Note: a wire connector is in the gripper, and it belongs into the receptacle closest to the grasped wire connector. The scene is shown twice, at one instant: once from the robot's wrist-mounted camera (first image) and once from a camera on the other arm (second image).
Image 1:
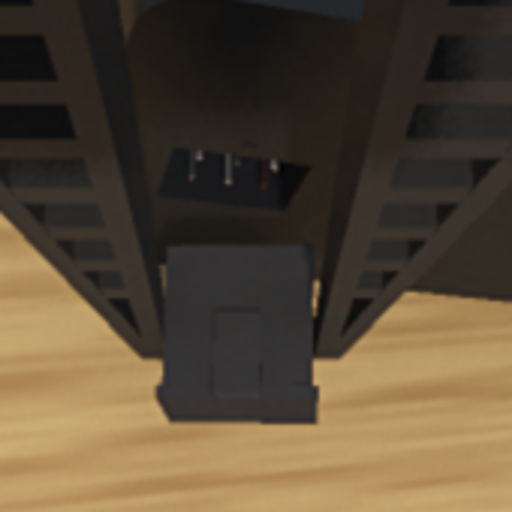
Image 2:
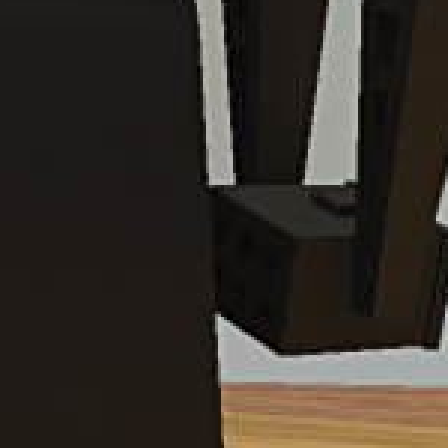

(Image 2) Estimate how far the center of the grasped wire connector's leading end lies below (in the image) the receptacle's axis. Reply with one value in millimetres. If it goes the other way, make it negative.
-5
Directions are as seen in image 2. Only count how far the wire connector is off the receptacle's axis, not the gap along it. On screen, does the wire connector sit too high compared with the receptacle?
Yes
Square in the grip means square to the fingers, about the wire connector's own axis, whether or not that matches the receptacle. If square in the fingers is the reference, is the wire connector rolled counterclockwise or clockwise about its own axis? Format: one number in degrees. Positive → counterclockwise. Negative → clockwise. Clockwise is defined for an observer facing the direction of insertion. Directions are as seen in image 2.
3.5
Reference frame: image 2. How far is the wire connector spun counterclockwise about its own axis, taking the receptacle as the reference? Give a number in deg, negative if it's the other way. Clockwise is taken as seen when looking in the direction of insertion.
17.7
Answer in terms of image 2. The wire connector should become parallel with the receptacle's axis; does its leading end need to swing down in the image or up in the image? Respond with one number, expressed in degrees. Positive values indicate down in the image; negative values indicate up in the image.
3.0
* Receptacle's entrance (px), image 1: [232, 181]
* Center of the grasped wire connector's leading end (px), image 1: [243, 263]
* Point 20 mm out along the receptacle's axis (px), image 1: [232, 299]
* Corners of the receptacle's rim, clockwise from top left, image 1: [173, 146], [312, 165], [284, 211], [156, 196]
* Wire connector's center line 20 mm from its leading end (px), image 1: [240, 393]
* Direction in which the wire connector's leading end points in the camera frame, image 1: [0.02, -0.98, 0.20]
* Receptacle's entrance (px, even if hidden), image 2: [122, 327]
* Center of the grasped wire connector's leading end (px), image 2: [242, 268]
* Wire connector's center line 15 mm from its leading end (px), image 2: [346, 264]
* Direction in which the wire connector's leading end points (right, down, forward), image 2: [-0.80, -0.03, -0.60]
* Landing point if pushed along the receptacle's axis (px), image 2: [117, 281]
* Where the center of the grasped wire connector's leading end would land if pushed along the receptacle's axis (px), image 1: [243, 164]
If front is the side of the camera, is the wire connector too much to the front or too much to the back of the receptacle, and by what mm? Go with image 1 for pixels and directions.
Too much to the front, 5 mm.
